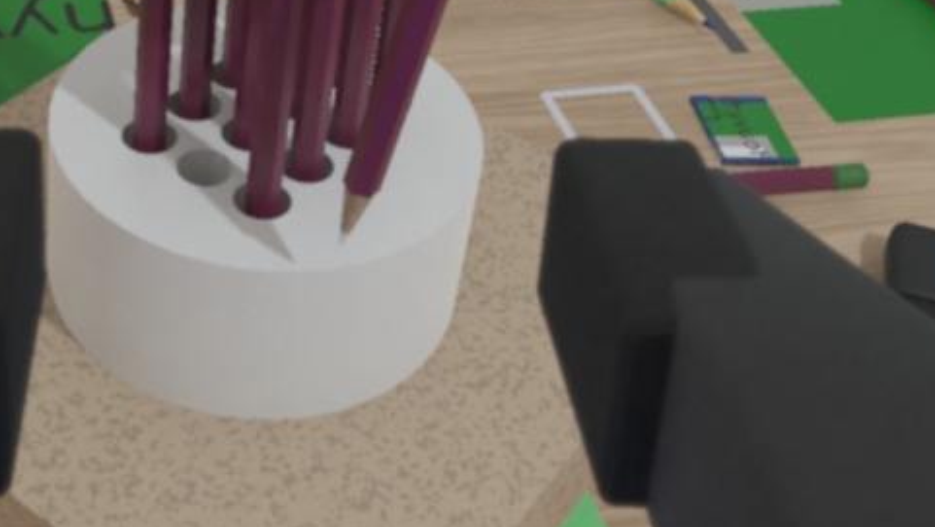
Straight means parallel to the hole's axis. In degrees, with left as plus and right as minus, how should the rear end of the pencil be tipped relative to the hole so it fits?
+9°

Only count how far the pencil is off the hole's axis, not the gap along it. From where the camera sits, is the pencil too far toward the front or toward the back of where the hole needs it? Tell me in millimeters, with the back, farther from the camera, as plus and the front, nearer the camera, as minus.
-33.4 mm

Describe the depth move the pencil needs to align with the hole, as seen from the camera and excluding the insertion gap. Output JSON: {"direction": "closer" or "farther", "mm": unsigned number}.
{"direction": "farther", "mm": 33.4}

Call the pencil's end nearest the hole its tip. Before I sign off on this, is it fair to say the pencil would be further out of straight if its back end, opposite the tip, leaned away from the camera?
Yes

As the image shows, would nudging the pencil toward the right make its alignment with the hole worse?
Yes

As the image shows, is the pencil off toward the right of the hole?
Yes
